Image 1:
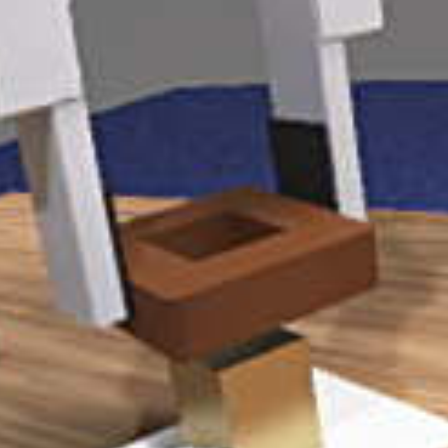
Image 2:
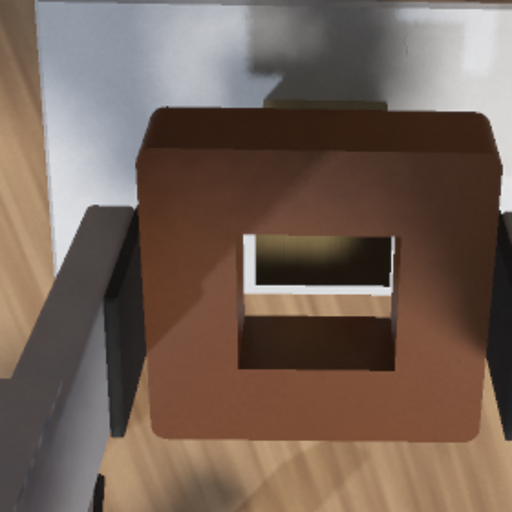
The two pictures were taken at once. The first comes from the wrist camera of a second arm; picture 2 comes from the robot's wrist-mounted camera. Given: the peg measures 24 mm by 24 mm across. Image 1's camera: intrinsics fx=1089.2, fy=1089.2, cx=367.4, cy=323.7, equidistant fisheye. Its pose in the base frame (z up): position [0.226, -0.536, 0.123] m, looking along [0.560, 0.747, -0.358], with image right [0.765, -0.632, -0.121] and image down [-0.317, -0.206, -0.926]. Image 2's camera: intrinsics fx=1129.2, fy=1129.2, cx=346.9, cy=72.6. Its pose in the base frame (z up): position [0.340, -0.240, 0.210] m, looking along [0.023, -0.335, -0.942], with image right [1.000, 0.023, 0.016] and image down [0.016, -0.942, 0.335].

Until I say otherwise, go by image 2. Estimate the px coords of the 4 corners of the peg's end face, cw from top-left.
[254, 161], [395, 163], [390, 286], [255, 285]
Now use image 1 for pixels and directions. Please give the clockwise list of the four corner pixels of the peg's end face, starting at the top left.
[165, 347], [249, 315], [307, 336], [219, 372]
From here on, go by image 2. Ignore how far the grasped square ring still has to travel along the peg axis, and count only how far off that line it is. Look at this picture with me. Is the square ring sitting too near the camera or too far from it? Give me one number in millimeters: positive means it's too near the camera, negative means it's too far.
+1 mm
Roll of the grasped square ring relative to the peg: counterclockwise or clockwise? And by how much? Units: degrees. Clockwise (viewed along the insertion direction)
0°
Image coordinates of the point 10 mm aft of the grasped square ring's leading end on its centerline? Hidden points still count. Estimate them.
[317, 289]
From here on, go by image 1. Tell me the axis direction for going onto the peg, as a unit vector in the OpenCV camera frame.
[0.12, 0.93, 0.36]
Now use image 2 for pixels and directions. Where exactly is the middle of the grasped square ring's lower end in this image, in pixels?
[318, 253]
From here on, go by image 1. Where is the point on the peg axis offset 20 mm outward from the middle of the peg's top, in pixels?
[220, 260]
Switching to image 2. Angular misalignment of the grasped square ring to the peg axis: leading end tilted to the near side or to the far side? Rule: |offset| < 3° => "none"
Near side
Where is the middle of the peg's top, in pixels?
[323, 225]
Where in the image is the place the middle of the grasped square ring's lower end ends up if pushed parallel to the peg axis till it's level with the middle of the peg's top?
[319, 219]
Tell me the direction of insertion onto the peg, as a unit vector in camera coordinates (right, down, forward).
[-0.02, -0.34, 0.94]
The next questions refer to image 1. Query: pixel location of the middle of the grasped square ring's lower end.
[220, 292]
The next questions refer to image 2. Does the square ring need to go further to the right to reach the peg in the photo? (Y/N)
Y
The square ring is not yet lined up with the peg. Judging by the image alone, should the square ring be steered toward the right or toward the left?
Toward the right
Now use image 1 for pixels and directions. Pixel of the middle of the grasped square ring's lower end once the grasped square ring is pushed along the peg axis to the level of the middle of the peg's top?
[229, 342]
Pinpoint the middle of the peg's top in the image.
[235, 342]
